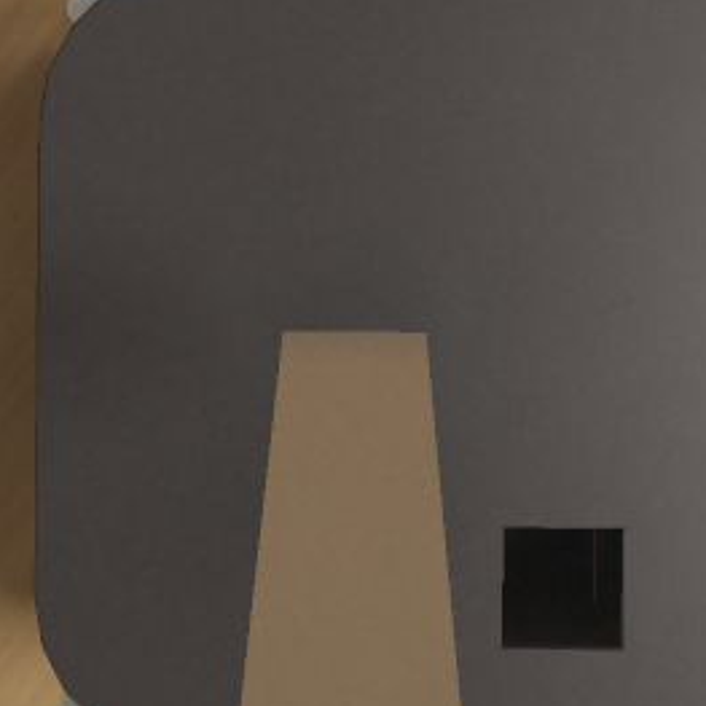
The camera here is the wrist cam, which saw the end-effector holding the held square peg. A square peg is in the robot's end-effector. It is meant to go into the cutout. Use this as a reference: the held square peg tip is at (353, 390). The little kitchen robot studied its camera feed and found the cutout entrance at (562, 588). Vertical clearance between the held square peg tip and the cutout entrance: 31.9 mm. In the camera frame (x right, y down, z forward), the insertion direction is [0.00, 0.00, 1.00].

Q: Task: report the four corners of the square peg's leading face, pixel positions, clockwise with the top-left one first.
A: (292, 334), (416, 336), (413, 443), (293, 442)
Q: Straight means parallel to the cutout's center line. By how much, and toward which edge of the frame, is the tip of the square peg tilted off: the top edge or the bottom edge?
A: 21° toward the top edge
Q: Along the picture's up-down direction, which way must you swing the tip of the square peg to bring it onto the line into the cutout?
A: Downward
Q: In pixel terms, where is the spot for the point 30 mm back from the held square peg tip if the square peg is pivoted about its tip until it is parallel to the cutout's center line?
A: (354, 455)
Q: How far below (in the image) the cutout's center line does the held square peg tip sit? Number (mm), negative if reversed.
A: -28
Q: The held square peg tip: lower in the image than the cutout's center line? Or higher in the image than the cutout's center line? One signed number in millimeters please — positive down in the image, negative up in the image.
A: -28
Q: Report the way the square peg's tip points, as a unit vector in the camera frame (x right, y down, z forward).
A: [0.01, -0.36, 0.93]
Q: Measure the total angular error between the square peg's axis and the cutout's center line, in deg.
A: 21°
